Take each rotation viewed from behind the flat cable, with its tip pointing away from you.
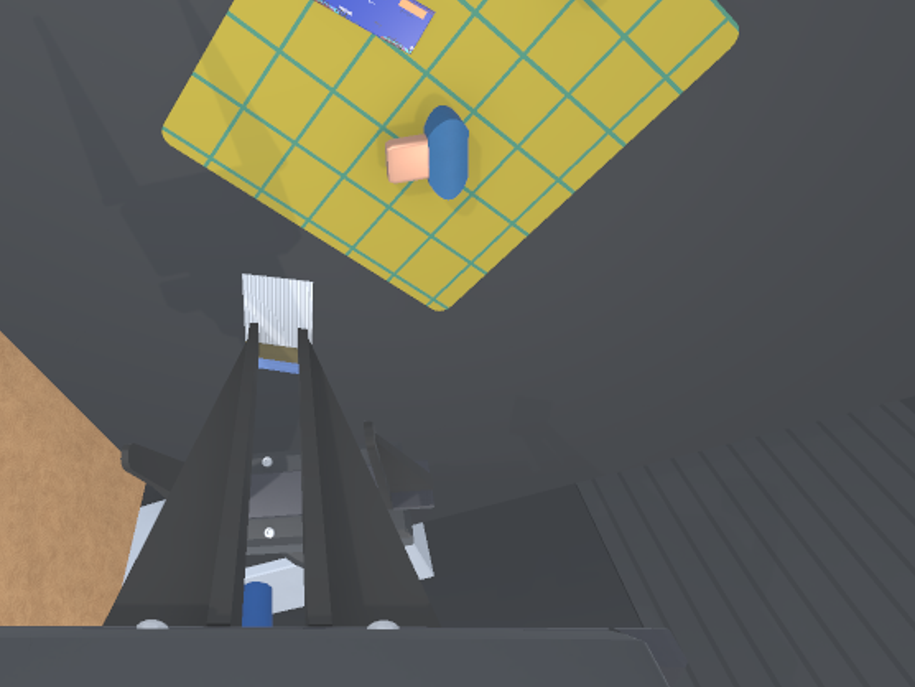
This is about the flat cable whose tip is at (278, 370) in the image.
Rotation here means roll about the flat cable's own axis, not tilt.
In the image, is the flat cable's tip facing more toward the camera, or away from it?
Away
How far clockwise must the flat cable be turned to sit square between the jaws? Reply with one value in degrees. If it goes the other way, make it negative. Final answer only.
-15
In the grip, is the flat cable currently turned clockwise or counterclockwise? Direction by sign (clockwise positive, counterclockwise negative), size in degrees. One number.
15
